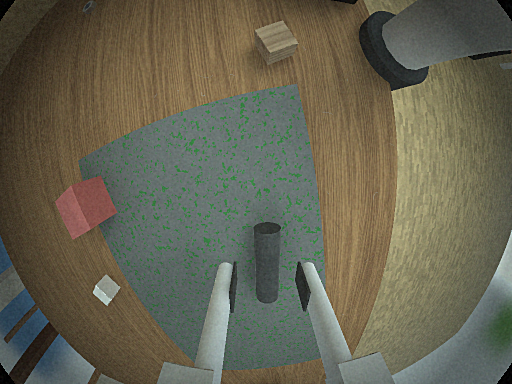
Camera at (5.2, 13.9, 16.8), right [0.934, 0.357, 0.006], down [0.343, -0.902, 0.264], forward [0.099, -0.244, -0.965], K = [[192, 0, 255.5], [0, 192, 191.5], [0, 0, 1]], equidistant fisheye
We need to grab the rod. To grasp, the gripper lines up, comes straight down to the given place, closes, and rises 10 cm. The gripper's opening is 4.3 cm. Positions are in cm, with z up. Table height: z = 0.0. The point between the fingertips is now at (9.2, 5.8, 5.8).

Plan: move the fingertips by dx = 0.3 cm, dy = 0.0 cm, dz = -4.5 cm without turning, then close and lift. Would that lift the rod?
Yes.

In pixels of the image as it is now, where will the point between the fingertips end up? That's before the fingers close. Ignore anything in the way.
(267, 242)

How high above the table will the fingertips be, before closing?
1.3 cm

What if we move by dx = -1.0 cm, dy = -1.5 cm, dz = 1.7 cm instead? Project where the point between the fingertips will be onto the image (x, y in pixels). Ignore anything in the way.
(245, 298)

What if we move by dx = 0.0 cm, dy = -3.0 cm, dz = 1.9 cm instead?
(252, 315)
